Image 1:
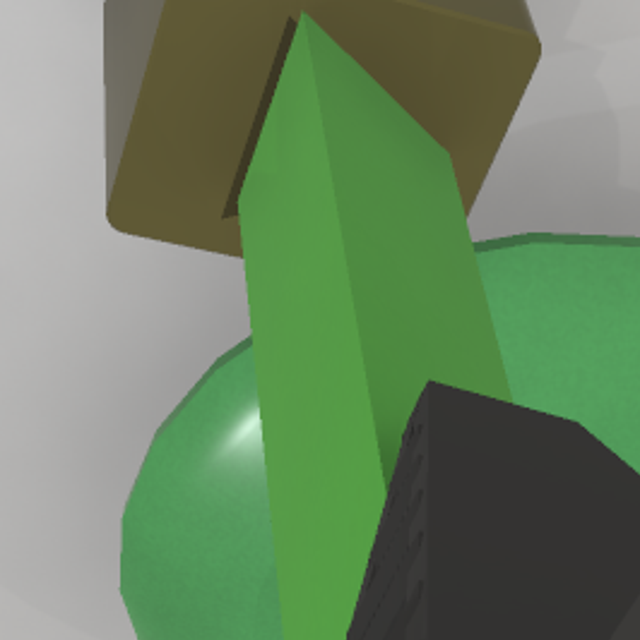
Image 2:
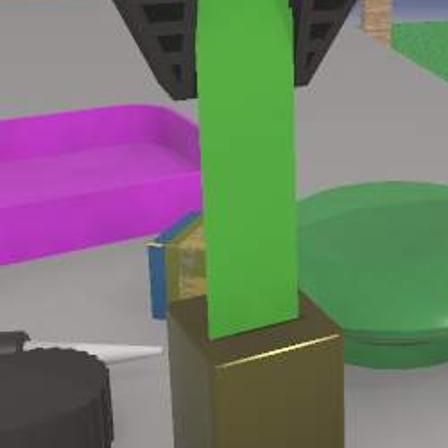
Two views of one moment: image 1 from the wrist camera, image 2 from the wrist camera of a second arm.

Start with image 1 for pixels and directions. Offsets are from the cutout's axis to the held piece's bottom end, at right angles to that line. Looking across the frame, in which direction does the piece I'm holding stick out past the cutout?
To the right.

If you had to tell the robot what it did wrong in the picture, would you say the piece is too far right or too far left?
I'd say it's too far right.

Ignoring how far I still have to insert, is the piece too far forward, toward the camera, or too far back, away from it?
It's too far forward.
